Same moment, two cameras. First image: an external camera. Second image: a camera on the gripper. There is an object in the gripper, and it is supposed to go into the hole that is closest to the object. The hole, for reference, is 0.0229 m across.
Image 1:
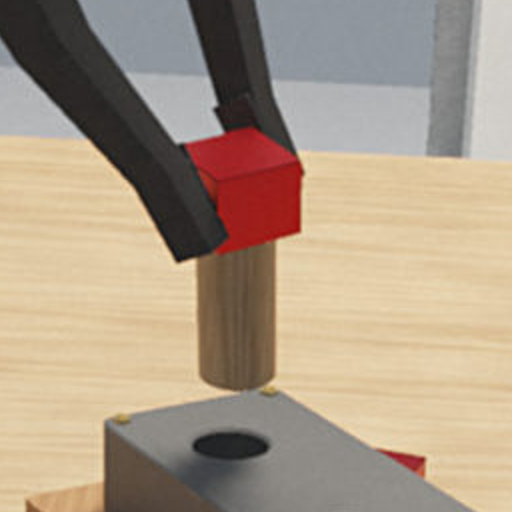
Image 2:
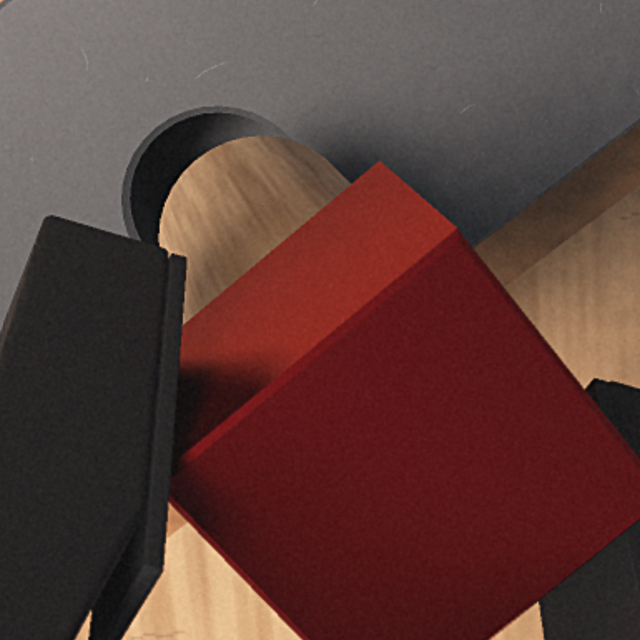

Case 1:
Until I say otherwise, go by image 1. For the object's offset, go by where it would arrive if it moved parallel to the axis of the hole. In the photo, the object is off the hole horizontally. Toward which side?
The right side
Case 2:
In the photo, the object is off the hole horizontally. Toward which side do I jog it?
The left side
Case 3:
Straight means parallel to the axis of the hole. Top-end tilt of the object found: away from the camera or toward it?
The top end is tilted 9° toward the camera.
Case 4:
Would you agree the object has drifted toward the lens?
Yes
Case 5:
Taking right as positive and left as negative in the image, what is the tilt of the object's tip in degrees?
2°
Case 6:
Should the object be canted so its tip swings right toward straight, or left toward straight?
Left
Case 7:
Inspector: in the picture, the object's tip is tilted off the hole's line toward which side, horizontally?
Right
